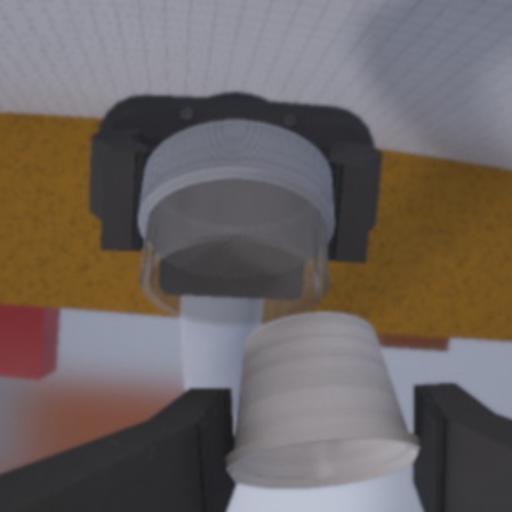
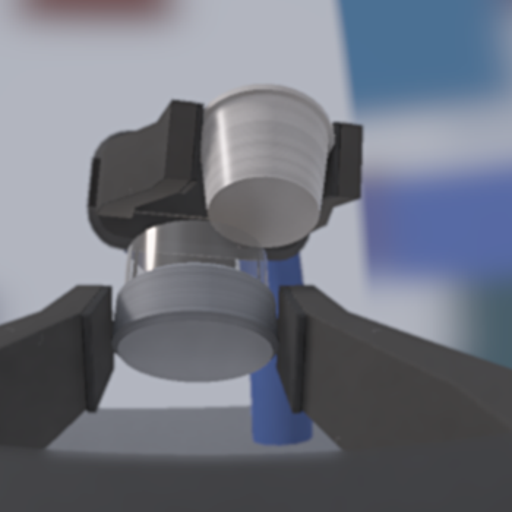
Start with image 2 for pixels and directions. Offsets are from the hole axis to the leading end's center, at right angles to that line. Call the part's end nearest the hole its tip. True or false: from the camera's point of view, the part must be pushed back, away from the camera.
True
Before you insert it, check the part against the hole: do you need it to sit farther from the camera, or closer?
Farther
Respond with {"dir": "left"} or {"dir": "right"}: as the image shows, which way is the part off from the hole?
{"dir": "right"}
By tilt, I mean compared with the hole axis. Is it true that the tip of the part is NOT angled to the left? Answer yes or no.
no
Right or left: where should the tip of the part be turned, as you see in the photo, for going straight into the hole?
right
